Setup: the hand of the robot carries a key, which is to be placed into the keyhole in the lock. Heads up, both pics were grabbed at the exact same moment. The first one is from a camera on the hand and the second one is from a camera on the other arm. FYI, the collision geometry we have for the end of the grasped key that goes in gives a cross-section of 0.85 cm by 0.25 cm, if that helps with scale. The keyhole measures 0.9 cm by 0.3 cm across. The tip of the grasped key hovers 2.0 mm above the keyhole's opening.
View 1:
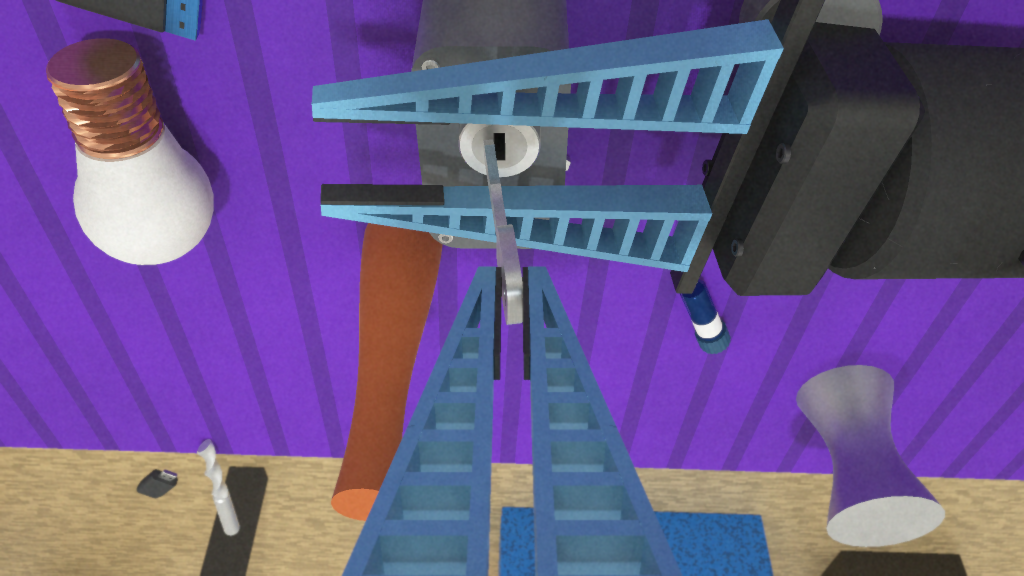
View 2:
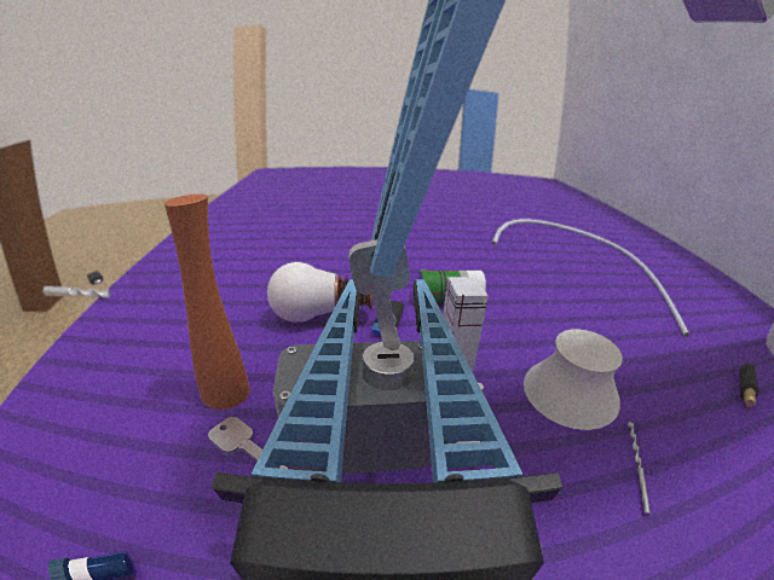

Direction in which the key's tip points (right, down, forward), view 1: [-0.14, -0.85, 0.50]
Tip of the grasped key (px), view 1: (488, 143)
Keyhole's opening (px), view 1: (499, 146)

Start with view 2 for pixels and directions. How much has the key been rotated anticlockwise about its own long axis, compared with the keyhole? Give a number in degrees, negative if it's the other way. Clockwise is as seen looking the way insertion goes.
0

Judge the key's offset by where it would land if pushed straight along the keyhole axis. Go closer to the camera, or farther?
Closer.

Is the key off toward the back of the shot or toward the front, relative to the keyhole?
Toward the back

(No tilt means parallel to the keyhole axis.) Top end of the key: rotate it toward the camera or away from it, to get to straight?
Away

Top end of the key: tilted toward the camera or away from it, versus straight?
Toward
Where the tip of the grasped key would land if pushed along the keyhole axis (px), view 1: (488, 138)
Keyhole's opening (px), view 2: (388, 356)
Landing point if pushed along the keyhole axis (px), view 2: (394, 351)
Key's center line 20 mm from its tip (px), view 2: (387, 310)
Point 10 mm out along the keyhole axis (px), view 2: (389, 335)
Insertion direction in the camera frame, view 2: [-0.04, 0.89, 0.46]
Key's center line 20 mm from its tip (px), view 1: (498, 206)

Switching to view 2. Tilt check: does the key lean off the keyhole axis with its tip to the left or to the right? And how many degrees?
10° right

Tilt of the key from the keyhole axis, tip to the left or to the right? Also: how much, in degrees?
10° right
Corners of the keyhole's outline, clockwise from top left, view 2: (377, 354), (399, 353), (400, 358), (377, 359)
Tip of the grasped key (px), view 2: (394, 347)
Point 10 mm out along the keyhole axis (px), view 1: (498, 171)
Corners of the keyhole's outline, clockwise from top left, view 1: (493, 132), (505, 132), (505, 160), (493, 160)

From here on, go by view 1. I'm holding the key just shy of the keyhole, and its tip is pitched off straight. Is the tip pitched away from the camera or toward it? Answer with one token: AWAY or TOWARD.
TOWARD

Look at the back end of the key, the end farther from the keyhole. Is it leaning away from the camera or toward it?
Away

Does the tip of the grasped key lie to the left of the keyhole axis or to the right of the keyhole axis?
Left
